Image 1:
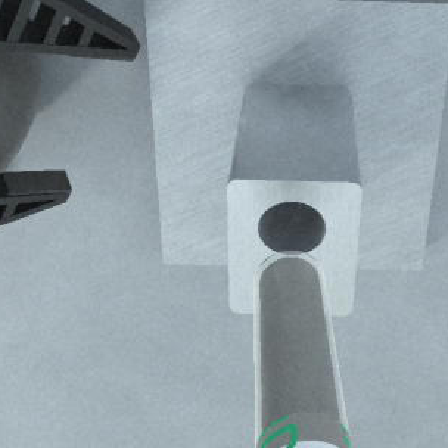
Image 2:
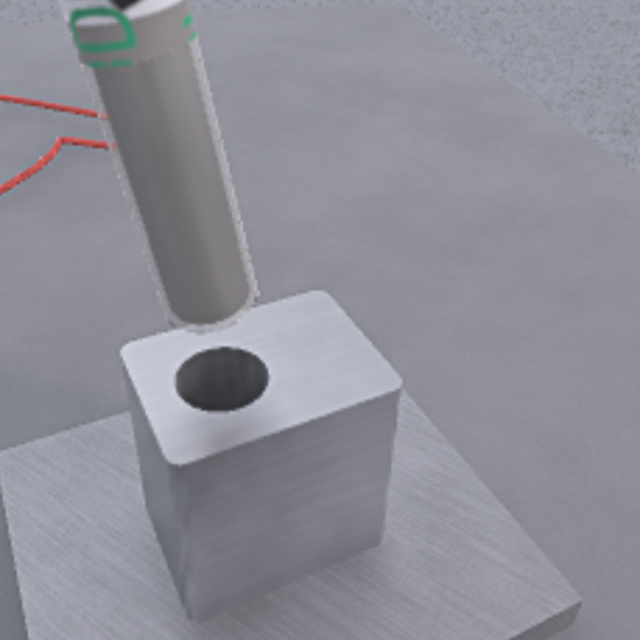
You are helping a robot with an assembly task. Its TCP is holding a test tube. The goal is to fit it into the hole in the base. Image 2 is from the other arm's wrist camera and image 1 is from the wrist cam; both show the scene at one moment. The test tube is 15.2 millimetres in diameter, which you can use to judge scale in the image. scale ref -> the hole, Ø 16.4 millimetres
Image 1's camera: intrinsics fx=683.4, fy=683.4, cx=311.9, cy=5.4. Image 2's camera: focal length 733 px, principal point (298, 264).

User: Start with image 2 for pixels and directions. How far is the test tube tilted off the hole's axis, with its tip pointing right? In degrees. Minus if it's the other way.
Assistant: 10
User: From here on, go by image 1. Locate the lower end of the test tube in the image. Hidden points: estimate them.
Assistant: (289, 277)
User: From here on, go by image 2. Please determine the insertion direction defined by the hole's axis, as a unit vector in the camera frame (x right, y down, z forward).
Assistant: [-0.01, 0.83, 0.56]
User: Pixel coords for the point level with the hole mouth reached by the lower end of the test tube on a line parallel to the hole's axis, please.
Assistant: (217, 380)
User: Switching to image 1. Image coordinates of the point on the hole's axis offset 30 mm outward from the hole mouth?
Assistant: (287, 334)
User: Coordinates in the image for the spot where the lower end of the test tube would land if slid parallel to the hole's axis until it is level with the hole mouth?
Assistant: (291, 226)
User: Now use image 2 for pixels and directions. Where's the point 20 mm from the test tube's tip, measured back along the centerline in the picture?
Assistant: (181, 197)
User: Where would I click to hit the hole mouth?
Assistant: (221, 377)
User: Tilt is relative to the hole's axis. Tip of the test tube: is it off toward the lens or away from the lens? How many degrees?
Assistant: Toward the lens, 2°
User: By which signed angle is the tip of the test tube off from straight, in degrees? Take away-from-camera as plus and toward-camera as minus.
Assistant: -2°
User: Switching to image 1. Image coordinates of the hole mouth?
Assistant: (291, 228)
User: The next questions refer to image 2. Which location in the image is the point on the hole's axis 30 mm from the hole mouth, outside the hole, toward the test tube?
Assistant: (212, 230)
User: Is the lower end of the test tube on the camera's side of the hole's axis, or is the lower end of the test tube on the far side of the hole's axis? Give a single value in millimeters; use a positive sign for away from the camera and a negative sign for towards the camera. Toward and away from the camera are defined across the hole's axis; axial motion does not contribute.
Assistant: -0.4
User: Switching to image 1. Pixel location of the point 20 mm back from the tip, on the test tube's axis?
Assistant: (294, 345)
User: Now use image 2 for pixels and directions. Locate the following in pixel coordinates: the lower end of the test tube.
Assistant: (212, 305)
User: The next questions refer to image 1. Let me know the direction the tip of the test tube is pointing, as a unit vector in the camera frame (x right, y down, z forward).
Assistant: [-0.09, -0.26, 0.96]
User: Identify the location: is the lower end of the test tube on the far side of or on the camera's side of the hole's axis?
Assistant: camera's side
